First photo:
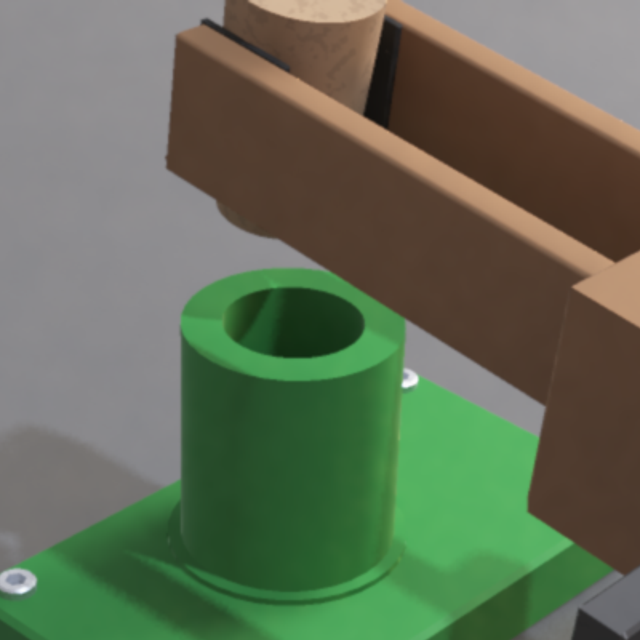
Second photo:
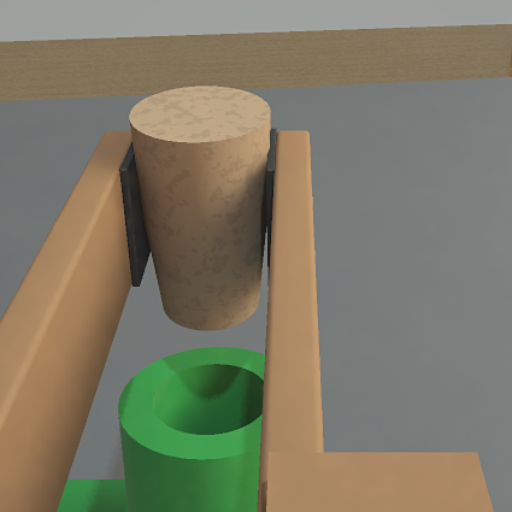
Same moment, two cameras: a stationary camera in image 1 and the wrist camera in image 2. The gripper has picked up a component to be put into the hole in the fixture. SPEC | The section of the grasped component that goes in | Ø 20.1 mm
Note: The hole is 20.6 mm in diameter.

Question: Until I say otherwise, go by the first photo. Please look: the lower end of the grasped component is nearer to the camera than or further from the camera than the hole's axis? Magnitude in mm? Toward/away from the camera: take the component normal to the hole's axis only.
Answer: further, 3.2 mm
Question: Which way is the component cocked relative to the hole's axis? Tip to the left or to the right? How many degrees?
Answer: left, 6°
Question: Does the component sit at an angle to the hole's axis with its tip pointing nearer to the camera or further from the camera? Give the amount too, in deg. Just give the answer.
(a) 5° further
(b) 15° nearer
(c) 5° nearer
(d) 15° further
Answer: a
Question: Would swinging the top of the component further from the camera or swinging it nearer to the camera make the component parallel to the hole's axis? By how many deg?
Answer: further, 5°
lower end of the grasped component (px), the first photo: [275, 206]
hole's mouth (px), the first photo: [293, 321]
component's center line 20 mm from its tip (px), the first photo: [293, 83]
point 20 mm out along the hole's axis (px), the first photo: [297, 198]
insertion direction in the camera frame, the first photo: [-0.09, 0.84, 0.53]
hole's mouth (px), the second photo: [211, 397]
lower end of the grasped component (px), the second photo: [211, 300]
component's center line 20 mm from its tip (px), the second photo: [205, 200]
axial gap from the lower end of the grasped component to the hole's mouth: 16.9 mm
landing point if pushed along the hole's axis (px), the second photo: [214, 382]
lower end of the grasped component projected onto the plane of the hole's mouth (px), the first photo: [272, 310]
